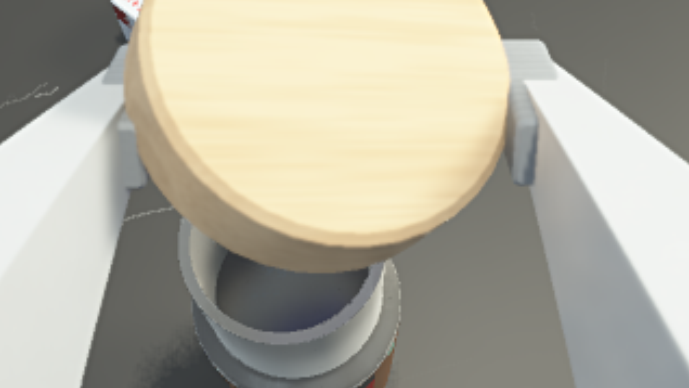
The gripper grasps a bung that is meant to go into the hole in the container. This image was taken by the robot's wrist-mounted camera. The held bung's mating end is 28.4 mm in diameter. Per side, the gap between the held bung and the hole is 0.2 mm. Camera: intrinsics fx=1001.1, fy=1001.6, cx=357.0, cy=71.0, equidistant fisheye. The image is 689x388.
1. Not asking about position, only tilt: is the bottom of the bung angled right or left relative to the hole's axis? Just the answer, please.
left
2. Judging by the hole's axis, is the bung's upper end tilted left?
no
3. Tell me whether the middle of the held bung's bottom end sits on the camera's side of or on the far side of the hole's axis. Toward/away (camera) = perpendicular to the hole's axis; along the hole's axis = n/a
far side
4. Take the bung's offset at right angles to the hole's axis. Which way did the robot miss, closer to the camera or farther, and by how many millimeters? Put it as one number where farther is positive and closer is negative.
+1 mm
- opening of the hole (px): x=281, y=241
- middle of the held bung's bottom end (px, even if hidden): x=254, y=163
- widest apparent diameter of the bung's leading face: 172 px
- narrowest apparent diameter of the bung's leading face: 153 px
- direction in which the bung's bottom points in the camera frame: [-0.35, 0.43, 0.83]
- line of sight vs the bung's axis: 26 deg
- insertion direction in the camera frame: [0.00, 0.45, 0.89]
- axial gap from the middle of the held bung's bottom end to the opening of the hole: 3.0 cm
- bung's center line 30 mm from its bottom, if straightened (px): x=226, y=53
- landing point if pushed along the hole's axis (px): x=272, y=234
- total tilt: 21 deg
